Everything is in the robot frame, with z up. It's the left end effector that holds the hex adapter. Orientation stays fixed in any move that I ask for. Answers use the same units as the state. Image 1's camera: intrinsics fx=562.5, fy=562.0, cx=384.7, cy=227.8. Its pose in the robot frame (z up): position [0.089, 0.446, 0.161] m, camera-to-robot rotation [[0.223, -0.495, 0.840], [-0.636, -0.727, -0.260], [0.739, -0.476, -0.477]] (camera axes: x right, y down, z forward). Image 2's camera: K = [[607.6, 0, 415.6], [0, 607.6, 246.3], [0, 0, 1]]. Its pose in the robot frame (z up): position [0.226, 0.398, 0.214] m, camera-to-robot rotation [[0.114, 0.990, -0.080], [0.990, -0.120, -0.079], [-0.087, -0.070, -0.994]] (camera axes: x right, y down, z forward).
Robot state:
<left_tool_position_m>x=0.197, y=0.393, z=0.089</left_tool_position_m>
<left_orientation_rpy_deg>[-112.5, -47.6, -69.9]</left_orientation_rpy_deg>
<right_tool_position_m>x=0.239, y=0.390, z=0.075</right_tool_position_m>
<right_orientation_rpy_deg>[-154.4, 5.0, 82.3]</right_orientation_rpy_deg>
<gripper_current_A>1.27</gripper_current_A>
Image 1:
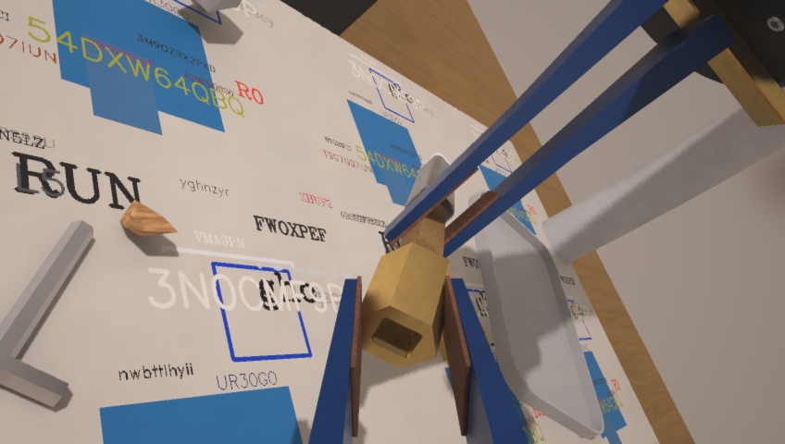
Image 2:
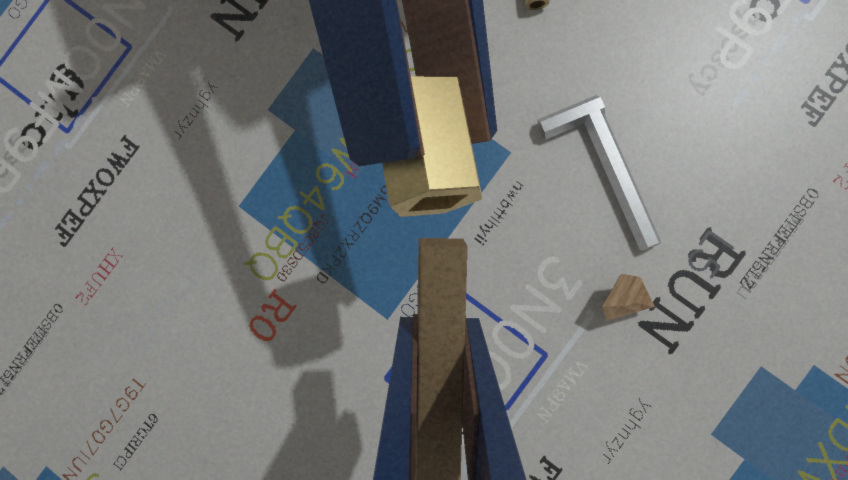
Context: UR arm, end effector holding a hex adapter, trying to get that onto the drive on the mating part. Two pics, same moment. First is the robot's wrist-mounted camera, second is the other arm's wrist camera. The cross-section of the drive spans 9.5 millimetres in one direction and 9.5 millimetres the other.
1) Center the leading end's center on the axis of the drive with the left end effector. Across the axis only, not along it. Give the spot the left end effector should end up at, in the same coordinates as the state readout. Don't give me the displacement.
x=0.197, y=0.394, z=0.090
